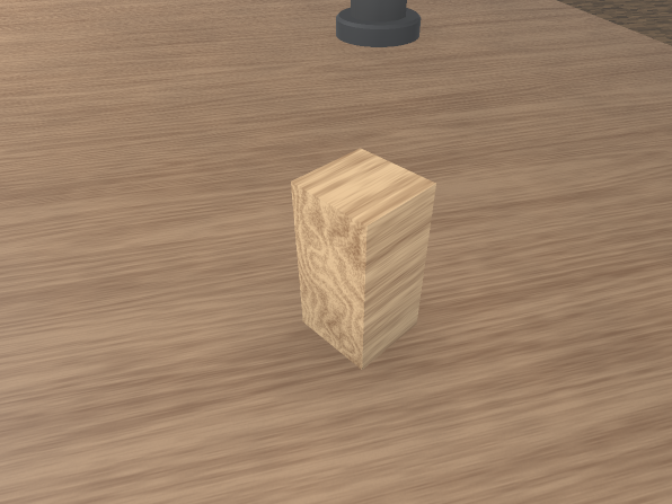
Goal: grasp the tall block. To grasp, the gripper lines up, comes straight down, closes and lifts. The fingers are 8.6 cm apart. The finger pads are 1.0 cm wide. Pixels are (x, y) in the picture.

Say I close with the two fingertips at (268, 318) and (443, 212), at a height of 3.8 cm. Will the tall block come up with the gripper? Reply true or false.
true
